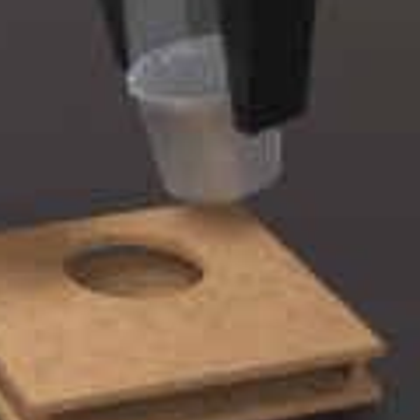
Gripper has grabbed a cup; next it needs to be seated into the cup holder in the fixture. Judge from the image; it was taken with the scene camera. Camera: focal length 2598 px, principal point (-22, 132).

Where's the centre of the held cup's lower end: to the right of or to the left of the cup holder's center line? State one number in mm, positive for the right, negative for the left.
17.6

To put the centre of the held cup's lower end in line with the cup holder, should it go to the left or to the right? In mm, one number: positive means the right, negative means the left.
-17.6

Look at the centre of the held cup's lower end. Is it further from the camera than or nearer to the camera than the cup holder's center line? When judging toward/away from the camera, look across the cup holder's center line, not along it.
further

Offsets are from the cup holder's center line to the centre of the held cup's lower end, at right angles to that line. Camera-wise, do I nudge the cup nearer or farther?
nearer

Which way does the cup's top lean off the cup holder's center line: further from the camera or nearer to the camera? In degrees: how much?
nearer, 2°

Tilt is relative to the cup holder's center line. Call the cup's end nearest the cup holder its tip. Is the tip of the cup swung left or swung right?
It's swung right.

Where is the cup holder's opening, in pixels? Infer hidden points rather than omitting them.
(133, 265)

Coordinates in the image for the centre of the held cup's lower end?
(221, 173)

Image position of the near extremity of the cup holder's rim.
(130, 298)

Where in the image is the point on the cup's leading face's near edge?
(221, 200)

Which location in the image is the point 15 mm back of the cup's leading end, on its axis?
(211, 111)

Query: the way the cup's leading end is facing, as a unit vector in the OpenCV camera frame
[0.18, 0.89, 0.42]

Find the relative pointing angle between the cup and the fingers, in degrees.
4°

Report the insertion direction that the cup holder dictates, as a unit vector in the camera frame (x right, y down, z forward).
[-0.01, 0.91, 0.40]

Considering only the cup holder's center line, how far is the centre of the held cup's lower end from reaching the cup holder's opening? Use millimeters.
10.1 mm

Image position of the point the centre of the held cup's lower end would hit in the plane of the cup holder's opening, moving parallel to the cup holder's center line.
(219, 216)

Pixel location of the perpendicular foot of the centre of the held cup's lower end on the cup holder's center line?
(135, 221)

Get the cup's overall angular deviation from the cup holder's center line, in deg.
11°
